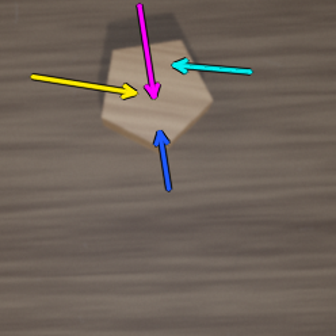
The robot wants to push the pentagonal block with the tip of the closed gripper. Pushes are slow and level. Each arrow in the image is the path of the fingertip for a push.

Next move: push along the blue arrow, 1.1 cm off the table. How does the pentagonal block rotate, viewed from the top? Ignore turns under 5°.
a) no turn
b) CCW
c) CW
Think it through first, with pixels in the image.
The push goes from (168, 189) to (159, 132).
In the image, it goes mostly up.
The center of mass is at (153, 96).
The push's line passes through the center of mass.
Pushing up, through the center of mass, slides it with almost no turn.
Answer: a
